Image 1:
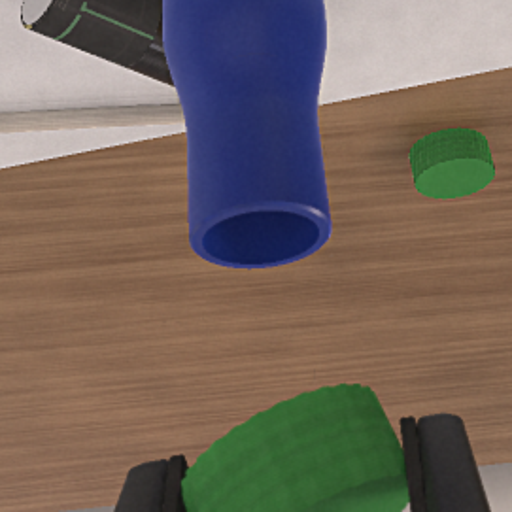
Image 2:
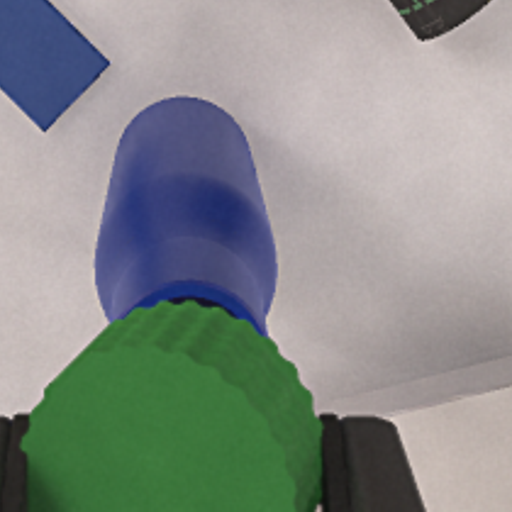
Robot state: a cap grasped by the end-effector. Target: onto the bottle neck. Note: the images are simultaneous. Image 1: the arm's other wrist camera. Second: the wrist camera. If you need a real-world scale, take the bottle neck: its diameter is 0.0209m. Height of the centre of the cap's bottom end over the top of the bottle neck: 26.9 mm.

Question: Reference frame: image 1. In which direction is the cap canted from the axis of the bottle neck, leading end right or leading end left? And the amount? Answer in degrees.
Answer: 18° left

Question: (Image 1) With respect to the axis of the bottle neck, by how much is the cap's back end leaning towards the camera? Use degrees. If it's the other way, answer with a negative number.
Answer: 4

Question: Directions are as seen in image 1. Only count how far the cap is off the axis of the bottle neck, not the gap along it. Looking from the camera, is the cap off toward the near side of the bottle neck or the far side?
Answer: Far side

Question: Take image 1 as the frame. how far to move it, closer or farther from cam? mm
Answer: closer, 3.6 mm
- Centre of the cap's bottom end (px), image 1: (281, 444)
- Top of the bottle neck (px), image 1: (261, 238)
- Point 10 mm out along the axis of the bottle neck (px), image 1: (266, 306)
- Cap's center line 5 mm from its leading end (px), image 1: (297, 483)
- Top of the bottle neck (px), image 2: (188, 367)
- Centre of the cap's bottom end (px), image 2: (192, 439)
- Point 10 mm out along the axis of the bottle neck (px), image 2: (189, 402)
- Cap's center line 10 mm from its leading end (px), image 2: (159, 488)
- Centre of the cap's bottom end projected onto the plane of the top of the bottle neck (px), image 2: (189, 336)
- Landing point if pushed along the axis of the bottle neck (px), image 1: (266, 249)

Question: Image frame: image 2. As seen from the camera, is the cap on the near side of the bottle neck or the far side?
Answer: near

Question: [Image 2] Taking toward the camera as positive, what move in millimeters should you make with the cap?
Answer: -3.7 mm
